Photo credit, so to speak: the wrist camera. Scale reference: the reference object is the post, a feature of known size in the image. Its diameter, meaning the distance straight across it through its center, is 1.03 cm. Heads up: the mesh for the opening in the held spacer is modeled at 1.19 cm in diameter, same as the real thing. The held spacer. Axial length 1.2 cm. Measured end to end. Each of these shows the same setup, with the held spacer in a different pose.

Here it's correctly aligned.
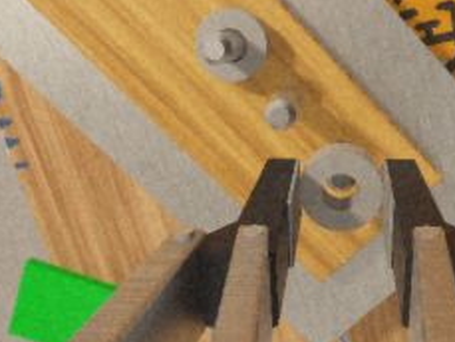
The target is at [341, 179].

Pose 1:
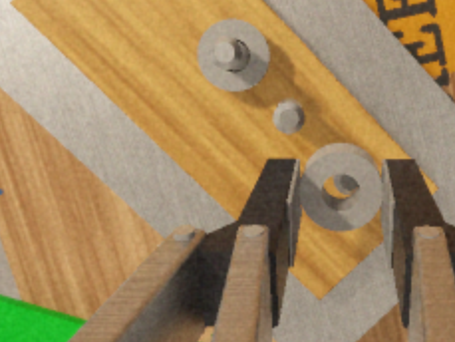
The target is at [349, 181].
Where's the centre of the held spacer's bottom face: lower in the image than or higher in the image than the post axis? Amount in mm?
0.7 mm higher
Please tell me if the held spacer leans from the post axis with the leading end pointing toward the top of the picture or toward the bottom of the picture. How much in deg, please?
6° up
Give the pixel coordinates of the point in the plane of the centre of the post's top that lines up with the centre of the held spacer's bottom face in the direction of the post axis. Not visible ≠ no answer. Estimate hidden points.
[340, 179]
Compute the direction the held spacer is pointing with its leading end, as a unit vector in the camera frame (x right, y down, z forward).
[0.01, -0.26, 0.97]

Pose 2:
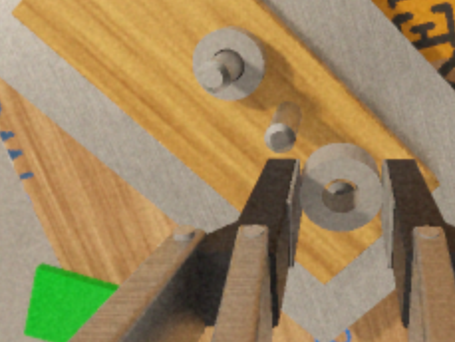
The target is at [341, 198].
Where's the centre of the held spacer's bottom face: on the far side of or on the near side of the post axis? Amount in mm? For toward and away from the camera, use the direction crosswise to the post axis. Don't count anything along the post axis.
8.7 mm to the near side
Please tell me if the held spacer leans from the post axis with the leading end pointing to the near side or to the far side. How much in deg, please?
5° to the near side
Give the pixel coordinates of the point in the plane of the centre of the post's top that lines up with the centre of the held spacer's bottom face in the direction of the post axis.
[340, 174]
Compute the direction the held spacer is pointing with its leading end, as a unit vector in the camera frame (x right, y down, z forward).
[-0.02, -0.41, 0.91]

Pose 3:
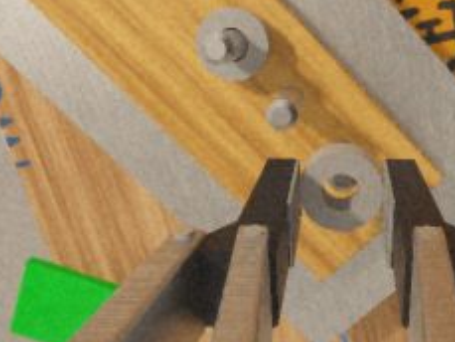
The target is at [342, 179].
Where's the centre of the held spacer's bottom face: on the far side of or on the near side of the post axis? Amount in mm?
0.1 mm to the far side
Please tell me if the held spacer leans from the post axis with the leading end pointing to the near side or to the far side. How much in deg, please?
0°
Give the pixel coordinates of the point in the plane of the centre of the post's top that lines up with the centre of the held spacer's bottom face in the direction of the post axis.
[341, 179]
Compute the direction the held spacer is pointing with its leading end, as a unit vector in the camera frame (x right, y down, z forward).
[0.01, -0.26, 0.97]

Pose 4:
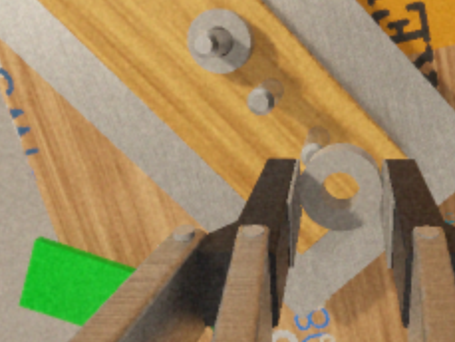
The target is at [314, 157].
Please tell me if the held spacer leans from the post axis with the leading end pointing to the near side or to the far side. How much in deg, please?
3° to the far side
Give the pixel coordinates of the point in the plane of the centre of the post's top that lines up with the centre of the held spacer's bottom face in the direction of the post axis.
[342, 159]
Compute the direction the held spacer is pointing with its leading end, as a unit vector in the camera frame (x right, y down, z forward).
[0.08, -0.20, 0.98]

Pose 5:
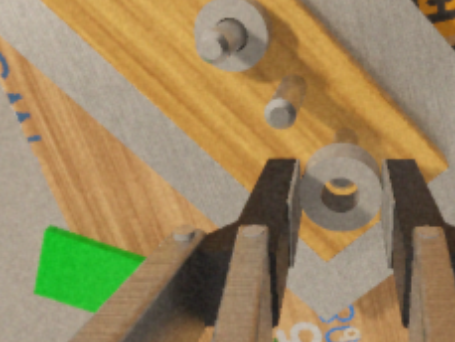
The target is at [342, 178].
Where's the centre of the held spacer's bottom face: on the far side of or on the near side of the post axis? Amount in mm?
0.0 mm
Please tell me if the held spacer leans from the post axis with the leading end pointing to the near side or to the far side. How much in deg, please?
0°
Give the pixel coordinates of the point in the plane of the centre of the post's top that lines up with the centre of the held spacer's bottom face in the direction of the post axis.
[342, 178]
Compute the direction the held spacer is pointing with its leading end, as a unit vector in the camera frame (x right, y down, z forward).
[0.05, -0.38, 0.92]

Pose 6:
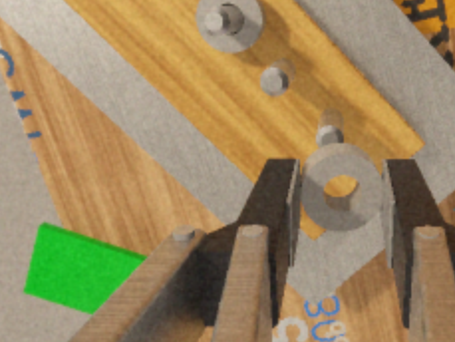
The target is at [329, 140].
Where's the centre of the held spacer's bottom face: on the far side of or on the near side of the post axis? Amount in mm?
7.2 mm to the far side
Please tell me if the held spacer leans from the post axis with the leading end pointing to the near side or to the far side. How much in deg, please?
1° to the near side
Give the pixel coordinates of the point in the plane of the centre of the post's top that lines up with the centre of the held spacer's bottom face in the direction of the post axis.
[339, 160]
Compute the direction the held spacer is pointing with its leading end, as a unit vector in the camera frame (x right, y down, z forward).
[-0.09, -0.30, 0.95]

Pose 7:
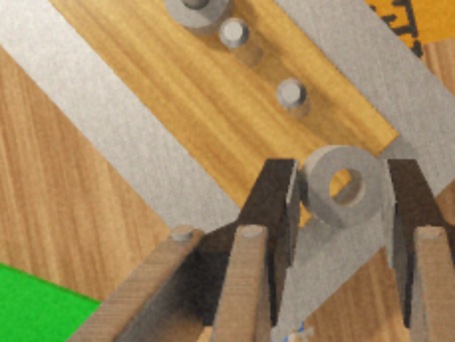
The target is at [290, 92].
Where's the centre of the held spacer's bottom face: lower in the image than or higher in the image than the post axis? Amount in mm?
30.3 mm lower
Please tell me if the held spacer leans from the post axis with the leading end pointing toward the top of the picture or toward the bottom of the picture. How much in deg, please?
4° up
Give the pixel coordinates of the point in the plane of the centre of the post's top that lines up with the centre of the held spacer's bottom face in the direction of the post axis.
[334, 183]
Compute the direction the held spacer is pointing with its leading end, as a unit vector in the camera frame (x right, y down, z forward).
[-0.34, -0.05, 0.94]
